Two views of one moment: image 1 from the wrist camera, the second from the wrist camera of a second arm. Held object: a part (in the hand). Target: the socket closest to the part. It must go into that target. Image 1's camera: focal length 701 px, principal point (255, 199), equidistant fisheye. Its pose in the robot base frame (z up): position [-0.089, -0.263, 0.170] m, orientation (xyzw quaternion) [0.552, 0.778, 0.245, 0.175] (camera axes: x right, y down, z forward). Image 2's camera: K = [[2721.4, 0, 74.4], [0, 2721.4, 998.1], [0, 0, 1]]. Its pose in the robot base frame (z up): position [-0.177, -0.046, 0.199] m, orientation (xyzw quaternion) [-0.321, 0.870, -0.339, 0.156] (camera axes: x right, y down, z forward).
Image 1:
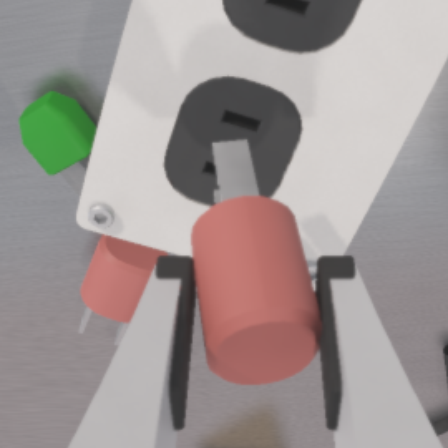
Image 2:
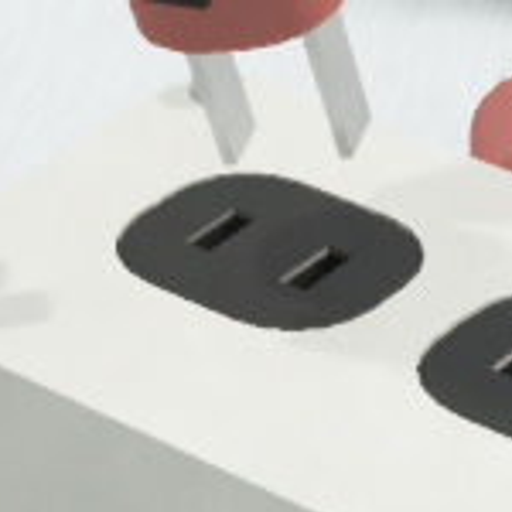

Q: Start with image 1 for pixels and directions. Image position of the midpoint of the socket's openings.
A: (231, 148)
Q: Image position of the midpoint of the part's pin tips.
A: (229, 167)
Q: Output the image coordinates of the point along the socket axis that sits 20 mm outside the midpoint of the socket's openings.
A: (228, 204)
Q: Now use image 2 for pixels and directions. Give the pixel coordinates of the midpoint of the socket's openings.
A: (268, 248)
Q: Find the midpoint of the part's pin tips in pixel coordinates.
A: (298, 144)
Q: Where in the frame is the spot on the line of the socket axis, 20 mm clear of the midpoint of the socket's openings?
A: (268, 69)
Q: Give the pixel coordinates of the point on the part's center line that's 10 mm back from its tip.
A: (270, 59)
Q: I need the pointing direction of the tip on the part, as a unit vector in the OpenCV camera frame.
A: [0.33, 0.61, 0.72]
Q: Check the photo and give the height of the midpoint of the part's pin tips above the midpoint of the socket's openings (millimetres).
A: 12
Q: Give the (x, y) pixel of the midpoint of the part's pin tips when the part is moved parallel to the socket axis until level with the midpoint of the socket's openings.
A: (297, 253)
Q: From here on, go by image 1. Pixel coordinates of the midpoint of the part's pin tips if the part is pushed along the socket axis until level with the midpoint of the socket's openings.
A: (231, 134)
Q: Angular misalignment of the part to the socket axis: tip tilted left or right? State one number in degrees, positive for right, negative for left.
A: -10
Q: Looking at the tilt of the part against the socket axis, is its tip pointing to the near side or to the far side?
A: near side
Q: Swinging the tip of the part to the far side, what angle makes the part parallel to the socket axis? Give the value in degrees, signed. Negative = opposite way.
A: 13
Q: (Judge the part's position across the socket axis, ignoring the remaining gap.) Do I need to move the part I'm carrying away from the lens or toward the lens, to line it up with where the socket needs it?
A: I need to move it away from the lens.
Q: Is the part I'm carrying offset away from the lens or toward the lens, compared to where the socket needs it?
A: It's offset toward the lens.
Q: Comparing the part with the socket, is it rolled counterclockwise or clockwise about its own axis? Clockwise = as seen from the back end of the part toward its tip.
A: counterclockwise
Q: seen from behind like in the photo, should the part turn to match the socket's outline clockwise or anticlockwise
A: clockwise
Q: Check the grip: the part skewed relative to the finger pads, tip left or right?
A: left
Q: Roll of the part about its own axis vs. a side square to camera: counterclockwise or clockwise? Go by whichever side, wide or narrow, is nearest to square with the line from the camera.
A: clockwise
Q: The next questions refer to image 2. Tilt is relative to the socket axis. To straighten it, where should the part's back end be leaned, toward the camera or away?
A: It should be leaned away from the camera.
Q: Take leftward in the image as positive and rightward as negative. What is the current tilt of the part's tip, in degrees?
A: -16°
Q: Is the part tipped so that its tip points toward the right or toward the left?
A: Its tip points toward the right.
